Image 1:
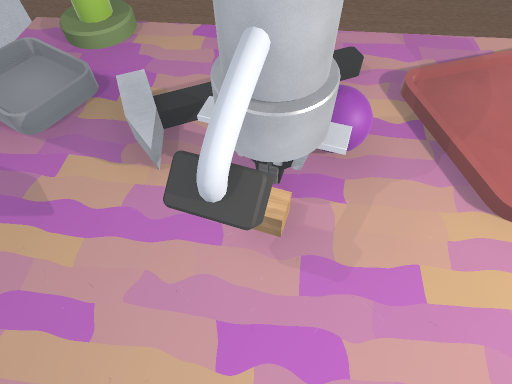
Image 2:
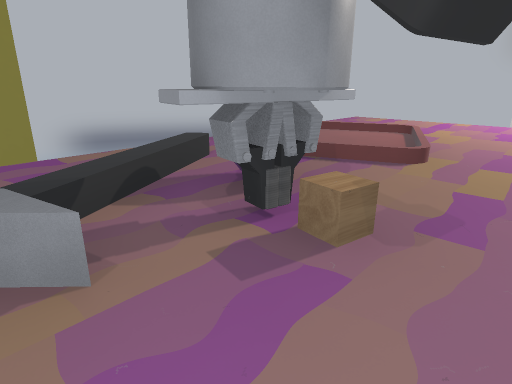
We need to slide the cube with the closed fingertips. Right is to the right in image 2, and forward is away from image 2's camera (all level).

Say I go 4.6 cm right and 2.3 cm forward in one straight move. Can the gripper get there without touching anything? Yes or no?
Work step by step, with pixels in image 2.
Path of the gripper's tip: [267, 201] to [338, 189]
Height above the table: 0.6 cm to 0.6 cm
Nothing is in the way.
Answer: Yes
